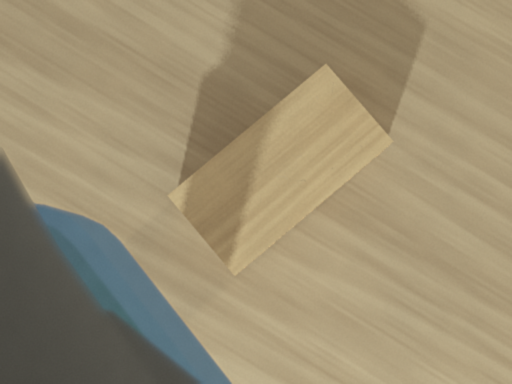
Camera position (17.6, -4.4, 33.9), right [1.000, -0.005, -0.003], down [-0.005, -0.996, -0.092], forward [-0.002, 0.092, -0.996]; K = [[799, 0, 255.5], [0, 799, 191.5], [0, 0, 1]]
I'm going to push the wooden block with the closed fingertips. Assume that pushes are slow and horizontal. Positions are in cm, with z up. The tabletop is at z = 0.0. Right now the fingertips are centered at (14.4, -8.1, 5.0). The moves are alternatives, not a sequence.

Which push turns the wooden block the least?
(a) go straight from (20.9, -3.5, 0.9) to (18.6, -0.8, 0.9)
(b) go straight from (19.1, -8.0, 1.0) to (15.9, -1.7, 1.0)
(a)

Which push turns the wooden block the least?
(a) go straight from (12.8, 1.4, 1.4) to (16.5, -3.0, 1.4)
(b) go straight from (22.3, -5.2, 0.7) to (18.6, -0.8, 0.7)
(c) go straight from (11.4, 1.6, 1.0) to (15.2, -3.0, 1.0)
(b)
